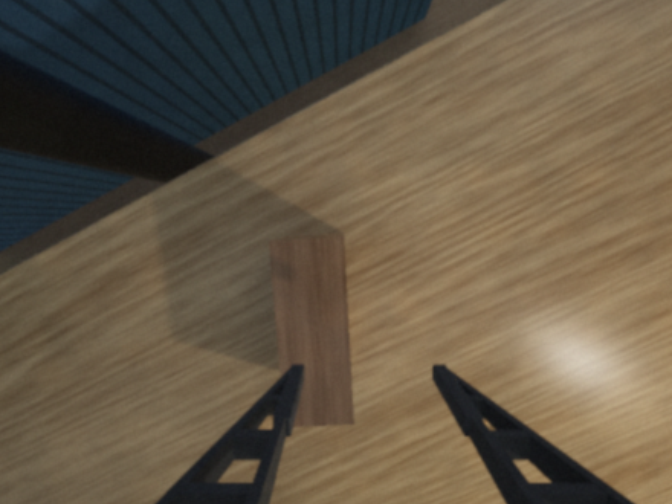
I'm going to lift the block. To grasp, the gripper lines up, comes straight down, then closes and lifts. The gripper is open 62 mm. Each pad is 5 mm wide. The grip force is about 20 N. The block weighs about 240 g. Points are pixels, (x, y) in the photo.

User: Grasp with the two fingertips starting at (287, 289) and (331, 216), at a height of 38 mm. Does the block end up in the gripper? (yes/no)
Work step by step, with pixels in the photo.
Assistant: Way in: a finger hits the block at (279, 310).
Answer: no
